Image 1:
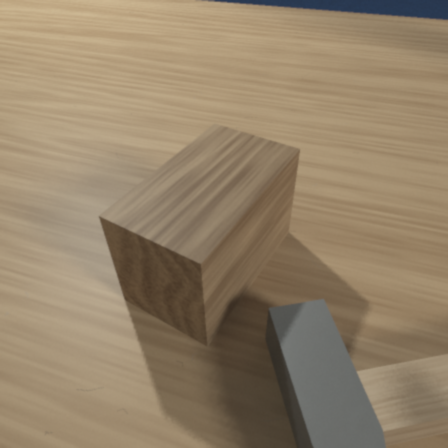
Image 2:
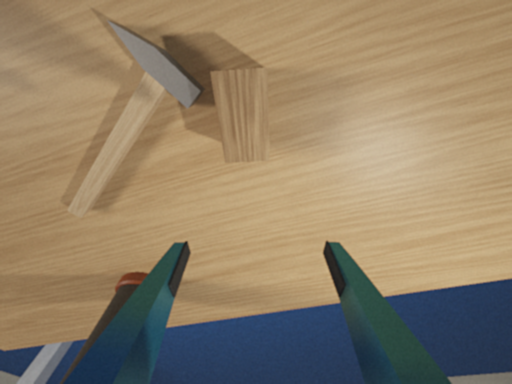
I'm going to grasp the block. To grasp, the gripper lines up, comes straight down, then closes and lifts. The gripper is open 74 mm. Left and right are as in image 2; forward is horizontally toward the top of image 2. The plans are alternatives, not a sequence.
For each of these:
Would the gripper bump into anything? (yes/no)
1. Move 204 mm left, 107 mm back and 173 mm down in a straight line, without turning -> yes
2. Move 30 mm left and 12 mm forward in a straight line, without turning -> no
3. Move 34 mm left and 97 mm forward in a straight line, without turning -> no
